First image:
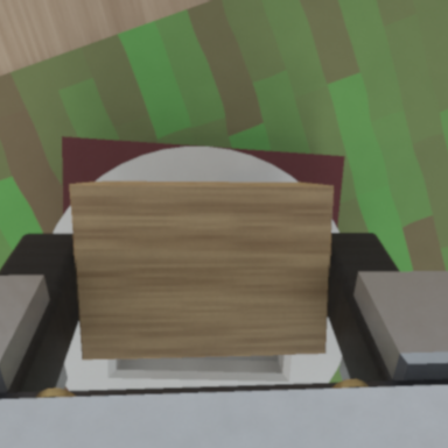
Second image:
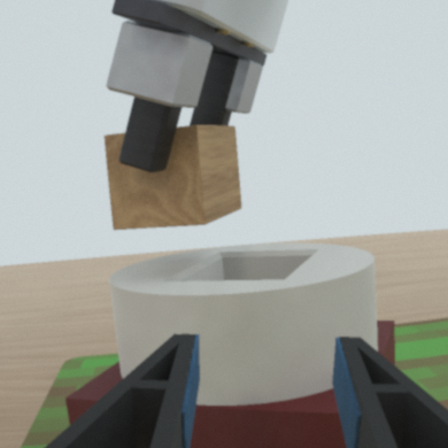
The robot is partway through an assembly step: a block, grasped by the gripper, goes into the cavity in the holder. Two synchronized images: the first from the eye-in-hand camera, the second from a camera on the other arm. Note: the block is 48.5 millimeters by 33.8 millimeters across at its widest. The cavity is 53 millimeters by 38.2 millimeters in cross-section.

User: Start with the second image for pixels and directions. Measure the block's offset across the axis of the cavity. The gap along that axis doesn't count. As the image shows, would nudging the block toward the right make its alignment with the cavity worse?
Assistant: No
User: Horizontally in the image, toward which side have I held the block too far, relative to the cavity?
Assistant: The left.
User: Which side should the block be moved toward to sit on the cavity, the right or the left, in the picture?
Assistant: right
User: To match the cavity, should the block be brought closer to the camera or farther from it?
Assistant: Closer
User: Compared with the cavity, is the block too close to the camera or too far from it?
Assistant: Too far
